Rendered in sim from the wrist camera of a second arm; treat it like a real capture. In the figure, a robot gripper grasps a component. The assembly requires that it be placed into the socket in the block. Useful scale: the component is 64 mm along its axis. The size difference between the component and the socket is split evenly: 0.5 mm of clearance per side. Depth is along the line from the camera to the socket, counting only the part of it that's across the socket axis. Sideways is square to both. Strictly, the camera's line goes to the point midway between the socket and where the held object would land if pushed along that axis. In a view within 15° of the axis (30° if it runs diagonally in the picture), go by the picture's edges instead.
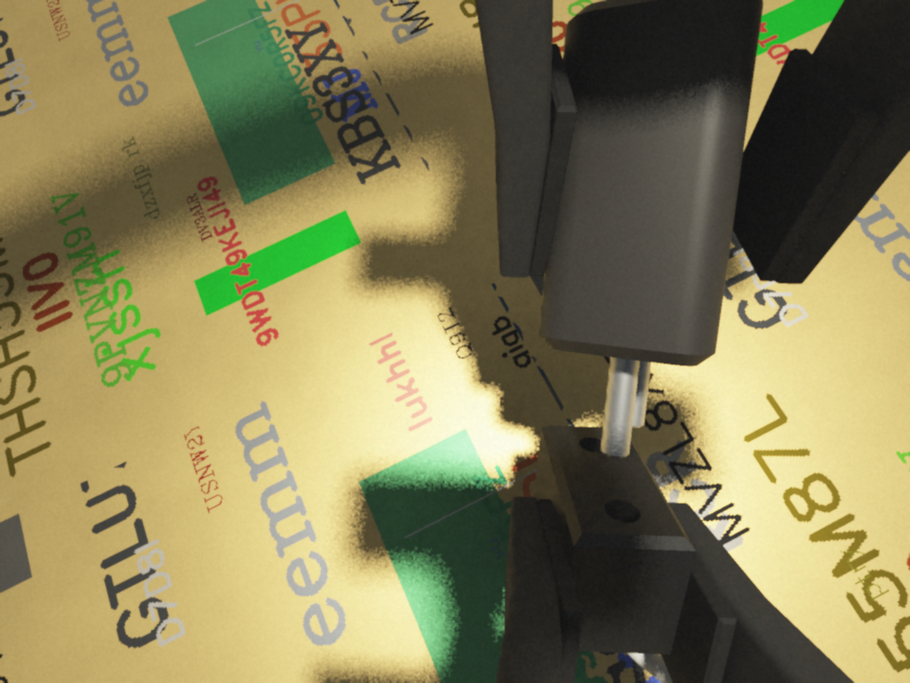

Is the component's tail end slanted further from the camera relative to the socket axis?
yes
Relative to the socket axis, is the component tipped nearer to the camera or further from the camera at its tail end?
further
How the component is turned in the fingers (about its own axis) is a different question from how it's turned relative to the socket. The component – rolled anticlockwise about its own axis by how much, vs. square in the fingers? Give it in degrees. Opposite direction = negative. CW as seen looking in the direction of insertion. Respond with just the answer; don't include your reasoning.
-26
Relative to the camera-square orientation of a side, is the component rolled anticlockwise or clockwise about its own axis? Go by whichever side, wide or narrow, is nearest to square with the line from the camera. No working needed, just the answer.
clockwise
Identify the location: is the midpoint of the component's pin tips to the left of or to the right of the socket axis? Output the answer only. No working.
right
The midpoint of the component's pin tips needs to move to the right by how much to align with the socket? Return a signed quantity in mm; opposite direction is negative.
-1.8
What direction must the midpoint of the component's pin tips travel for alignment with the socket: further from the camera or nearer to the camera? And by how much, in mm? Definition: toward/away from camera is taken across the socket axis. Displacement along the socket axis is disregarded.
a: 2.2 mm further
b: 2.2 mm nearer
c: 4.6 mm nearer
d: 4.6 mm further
c
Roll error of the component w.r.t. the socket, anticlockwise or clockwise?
clockwise
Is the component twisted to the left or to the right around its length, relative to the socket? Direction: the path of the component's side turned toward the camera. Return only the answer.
left
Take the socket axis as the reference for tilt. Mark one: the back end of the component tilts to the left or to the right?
left
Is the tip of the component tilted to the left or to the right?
The tip is tilted to the right.
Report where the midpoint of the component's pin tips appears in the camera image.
(623, 438)
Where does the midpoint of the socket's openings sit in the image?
(606, 474)
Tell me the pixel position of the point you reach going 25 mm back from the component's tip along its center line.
(640, 295)
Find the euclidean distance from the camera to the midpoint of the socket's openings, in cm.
9.5 cm
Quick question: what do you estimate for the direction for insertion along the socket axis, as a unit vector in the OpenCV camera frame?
[-0.03, 0.94, 0.35]
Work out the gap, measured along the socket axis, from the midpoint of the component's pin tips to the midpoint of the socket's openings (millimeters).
5.0
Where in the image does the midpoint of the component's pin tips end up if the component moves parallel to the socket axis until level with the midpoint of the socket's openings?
(619, 463)
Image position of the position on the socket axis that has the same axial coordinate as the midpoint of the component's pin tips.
(610, 449)
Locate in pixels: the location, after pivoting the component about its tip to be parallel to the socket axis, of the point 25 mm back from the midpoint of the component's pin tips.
(647, 300)
